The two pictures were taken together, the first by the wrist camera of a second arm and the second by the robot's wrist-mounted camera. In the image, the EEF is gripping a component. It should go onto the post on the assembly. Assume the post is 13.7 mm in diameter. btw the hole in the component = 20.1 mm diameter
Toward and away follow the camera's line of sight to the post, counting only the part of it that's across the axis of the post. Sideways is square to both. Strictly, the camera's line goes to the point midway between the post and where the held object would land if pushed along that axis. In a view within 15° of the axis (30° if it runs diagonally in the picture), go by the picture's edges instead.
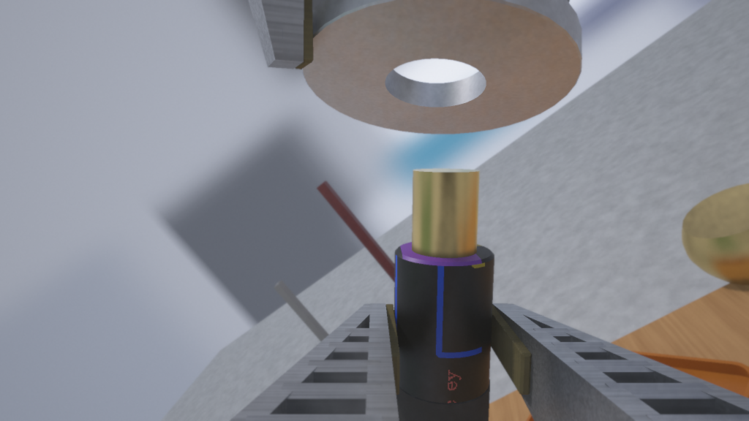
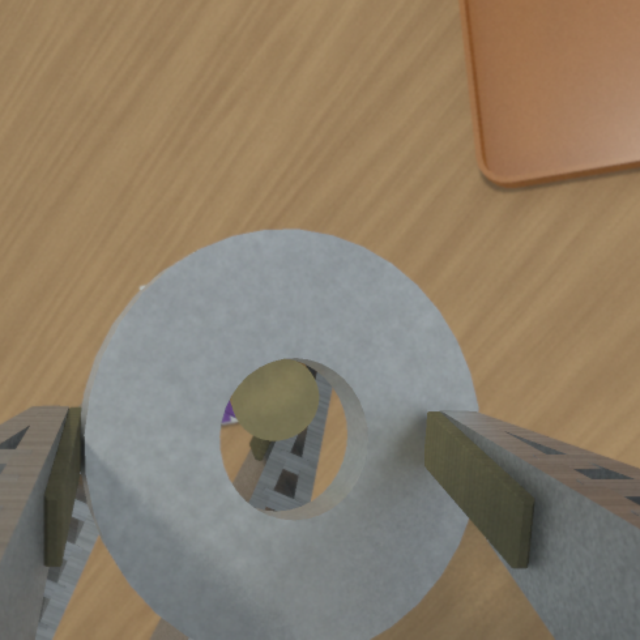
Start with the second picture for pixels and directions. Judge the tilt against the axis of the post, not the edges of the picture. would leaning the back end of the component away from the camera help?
yes
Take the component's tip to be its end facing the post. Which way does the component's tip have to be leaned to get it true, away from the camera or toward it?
Toward
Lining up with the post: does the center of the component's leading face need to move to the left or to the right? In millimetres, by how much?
Right, 1.8 mm
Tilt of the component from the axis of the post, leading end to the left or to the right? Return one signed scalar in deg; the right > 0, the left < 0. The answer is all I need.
-18
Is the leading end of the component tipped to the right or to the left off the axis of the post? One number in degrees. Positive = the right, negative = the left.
-18
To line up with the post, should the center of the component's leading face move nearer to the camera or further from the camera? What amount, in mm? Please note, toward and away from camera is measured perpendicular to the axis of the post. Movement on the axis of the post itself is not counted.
Further, 2.0 mm
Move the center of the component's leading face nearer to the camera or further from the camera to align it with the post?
Further
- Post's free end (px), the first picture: [445, 170]
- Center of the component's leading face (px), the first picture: [434, 85]
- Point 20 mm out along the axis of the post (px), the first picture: [448, 70]
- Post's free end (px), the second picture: [275, 399]
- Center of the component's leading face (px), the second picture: [278, 433]
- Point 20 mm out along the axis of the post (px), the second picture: [301, 449]
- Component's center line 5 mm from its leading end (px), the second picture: [293, 437]
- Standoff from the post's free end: 17.0 mm
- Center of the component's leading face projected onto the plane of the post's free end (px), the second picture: [260, 392]
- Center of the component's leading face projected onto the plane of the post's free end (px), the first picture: [433, 170]
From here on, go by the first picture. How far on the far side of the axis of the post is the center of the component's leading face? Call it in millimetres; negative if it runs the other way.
-0.5
